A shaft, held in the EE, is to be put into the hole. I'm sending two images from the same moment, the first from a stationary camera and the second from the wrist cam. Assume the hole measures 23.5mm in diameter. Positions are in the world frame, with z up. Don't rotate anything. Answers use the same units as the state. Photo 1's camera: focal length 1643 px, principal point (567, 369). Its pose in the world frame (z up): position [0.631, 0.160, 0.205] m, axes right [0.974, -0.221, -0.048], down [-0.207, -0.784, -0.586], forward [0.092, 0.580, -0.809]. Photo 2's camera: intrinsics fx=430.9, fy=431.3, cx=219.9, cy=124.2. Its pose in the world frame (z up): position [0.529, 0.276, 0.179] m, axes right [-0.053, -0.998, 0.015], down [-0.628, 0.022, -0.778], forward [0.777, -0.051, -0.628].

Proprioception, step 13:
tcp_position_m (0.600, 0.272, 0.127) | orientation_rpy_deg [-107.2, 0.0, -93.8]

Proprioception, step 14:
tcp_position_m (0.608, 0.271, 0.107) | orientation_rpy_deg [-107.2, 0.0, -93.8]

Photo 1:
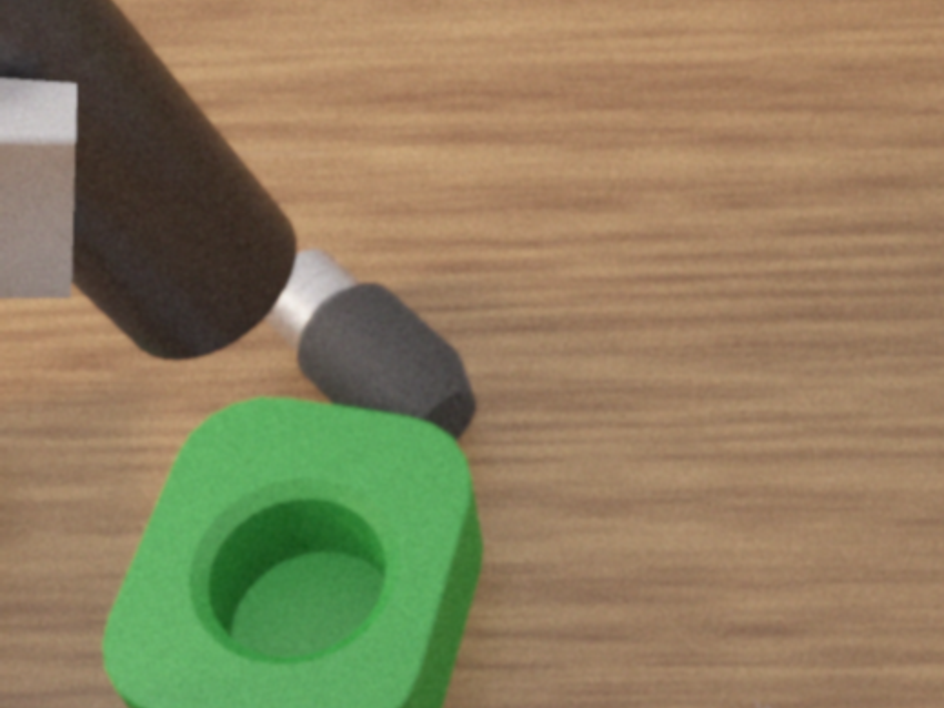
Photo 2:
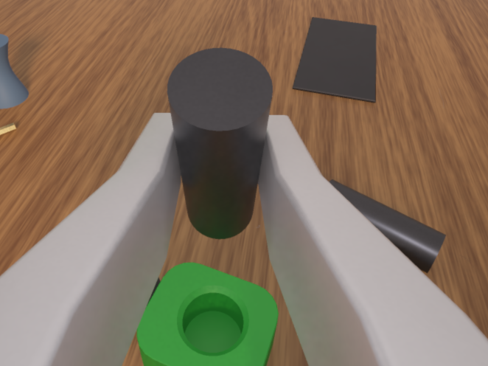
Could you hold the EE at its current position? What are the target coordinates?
(0.608, 0.271, 0.107)

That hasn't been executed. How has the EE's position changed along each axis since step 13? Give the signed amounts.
(0.008, -0.001, -0.020)
